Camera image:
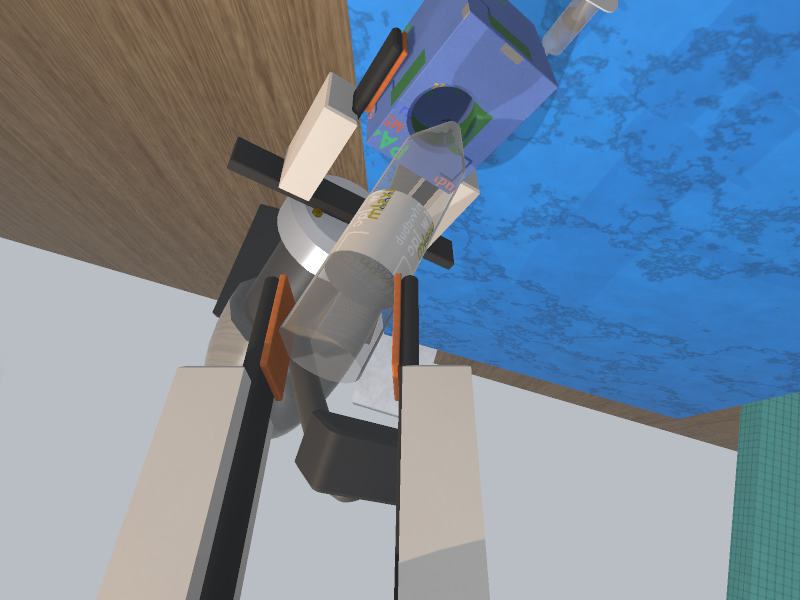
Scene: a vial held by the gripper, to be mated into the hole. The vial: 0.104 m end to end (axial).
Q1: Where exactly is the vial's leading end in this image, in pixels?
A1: [452, 128]
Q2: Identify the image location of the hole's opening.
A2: [444, 120]
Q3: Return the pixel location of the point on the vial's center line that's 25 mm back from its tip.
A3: [428, 169]
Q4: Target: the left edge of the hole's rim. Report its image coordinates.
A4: [411, 126]
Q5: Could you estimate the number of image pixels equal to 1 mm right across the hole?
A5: 2.8
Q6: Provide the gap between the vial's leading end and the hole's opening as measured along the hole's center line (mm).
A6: 1.2 mm
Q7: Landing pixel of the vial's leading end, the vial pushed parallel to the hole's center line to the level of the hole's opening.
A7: [452, 126]
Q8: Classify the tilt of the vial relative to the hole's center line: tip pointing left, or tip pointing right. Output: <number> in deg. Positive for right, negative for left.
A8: +23
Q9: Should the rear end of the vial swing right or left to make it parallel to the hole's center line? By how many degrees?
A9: Right, 23 deg
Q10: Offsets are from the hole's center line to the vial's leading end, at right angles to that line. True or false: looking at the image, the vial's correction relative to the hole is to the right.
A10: False
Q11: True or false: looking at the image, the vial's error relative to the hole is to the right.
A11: True
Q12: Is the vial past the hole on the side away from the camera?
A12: Yes
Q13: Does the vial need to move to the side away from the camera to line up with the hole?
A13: No
